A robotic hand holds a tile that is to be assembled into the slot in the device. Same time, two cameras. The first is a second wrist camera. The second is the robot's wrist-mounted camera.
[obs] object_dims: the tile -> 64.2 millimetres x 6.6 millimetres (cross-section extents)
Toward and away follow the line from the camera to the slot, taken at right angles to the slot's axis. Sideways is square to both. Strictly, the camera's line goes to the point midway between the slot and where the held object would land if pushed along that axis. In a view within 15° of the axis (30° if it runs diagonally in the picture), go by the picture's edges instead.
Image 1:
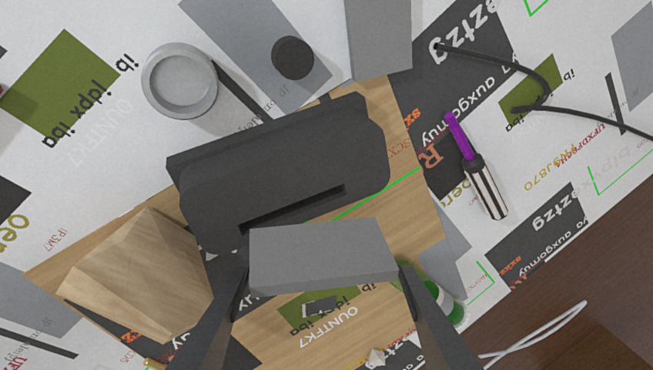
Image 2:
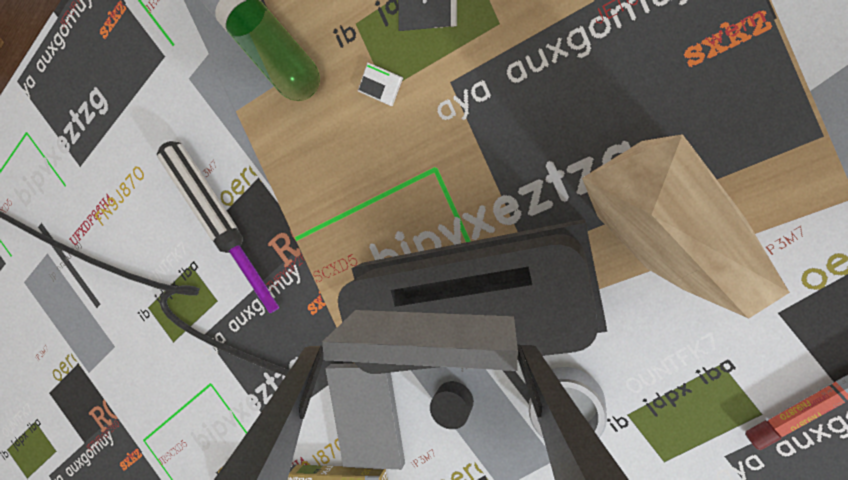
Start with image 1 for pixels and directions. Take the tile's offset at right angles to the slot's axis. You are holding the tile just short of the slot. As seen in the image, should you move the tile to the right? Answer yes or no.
No
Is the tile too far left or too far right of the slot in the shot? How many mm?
Right, 5.4 mm
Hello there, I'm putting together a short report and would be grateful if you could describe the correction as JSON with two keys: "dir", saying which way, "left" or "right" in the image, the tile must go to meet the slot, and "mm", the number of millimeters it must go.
{"dir": "left", "mm": 5.4}
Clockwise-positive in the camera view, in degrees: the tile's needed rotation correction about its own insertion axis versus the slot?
-13°
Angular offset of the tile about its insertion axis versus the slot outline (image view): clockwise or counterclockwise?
clockwise
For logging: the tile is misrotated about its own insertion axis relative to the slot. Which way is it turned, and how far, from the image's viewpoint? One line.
clockwise 13 degrees
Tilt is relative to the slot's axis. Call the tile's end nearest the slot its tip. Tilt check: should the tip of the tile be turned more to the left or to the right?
left
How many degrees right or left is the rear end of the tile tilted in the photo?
9° left.
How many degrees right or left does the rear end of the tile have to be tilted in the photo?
9° right.
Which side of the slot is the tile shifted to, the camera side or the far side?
The camera side, 4.8 mm.
